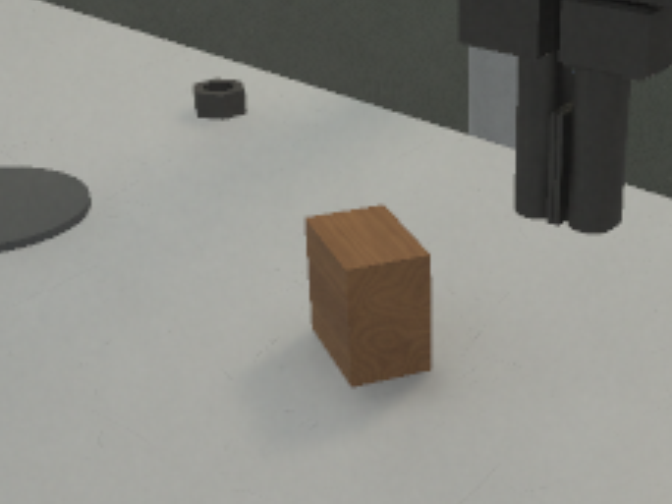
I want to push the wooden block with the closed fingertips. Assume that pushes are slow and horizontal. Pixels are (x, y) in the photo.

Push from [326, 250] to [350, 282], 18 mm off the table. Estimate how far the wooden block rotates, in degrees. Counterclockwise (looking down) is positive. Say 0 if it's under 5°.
0
